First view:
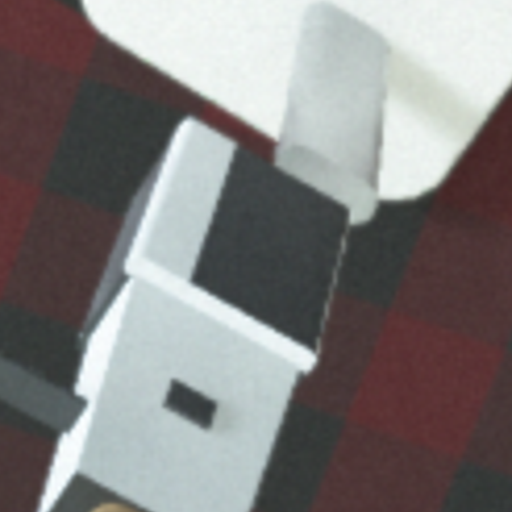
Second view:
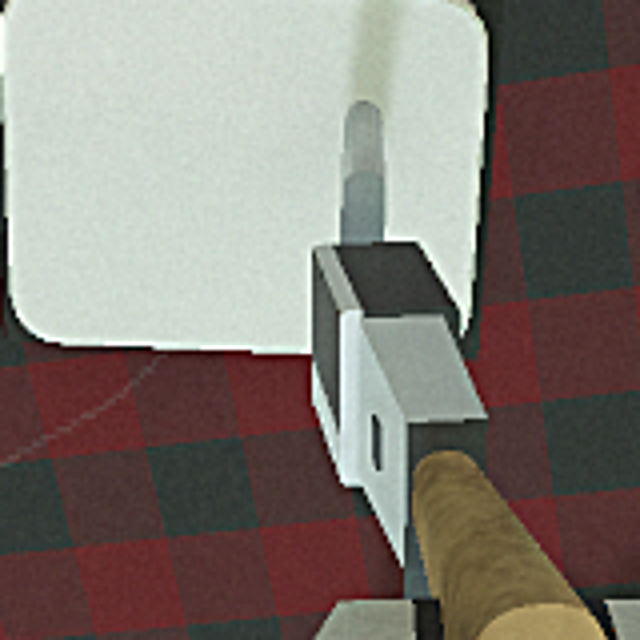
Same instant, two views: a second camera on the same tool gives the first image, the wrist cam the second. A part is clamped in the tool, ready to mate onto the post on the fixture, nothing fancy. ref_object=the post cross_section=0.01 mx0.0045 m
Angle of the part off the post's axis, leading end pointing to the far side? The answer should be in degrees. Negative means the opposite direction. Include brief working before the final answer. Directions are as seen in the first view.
If it were straight, the part would be seen about 27° from end-on
It's seen about 35° from end-on
Its back end leans 35 - 27 = 8° to the far side, so its leading end points to the near side
Final answer: -8
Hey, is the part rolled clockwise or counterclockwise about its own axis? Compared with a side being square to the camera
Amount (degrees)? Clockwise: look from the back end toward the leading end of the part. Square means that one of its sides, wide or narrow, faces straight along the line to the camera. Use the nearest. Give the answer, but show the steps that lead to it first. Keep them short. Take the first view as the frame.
Across its leading end, its midline runs from (158,159) to (324,252)
Square to the camera, that would run from (150,176) to (333,235)
So it's rolled about 14° clockwise
Final answer: clockwise, 14°
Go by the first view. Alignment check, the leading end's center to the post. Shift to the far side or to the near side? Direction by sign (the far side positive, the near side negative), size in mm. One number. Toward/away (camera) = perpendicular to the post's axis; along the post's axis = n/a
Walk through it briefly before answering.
The first view: leading end at (242,206), post at (325,185)
The second view: leading end at (365,323), post at (362,219)
Let g be the gap along the axis, d the offset away from the first view's camera, and s the offset to the right in the first view
s ≈ -6.7 mm
In the first view it looks 2.6 mm out along the axis: 0.45 g + 0.89 d + 0.03 s = 2.6
In the second view it looks 0.2 mm across the axis (right is positive): 0.94 d - 0.35 s = 0.2
Solving: g = 10.7 mm, d = -2.3 mm
Final answer: 2.3
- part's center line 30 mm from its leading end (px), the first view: (166,440)
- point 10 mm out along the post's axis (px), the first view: (318,238)
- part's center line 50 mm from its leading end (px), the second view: (469,547)
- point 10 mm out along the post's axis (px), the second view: (363,247)
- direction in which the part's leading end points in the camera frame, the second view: [-0.15, -0.45, 0.88]
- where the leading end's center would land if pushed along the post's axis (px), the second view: (365,289)
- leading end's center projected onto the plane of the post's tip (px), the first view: (253,148)
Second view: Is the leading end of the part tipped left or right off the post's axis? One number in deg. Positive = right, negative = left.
-8
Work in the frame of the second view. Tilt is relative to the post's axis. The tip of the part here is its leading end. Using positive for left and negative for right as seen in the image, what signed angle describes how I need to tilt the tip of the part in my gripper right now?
-8°
